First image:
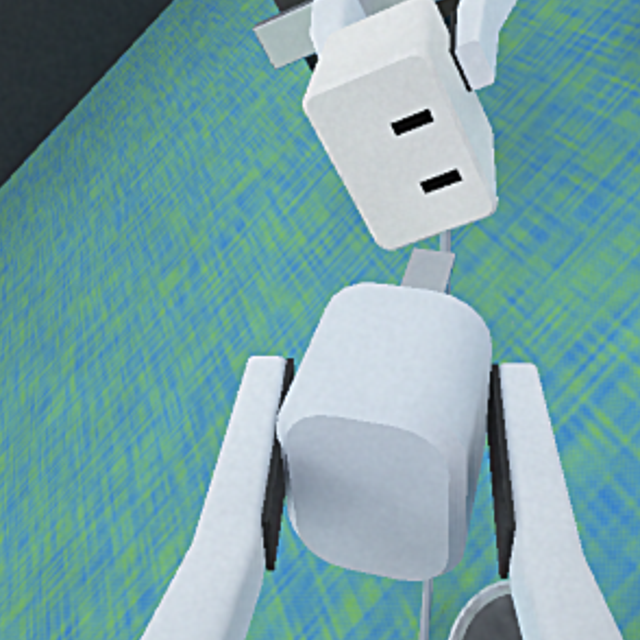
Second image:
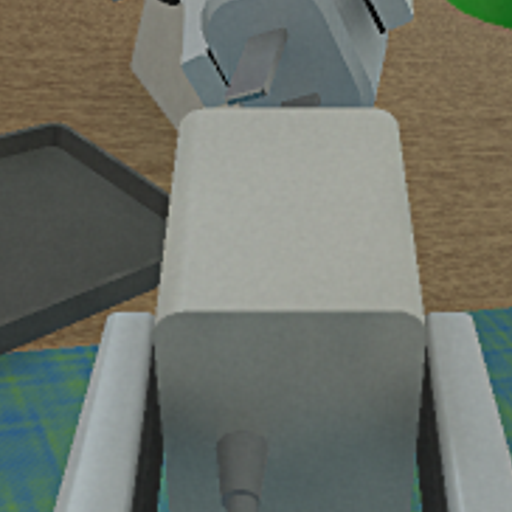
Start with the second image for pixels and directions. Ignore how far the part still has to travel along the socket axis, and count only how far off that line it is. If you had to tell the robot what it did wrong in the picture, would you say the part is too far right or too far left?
I'd say it's too far right.
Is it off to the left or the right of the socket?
right
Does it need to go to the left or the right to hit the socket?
left
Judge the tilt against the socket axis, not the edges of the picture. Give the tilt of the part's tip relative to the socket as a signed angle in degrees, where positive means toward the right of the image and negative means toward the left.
-11°
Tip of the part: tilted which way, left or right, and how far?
11° to the left
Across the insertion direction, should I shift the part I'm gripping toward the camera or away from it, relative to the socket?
I should shift it toward the camera.
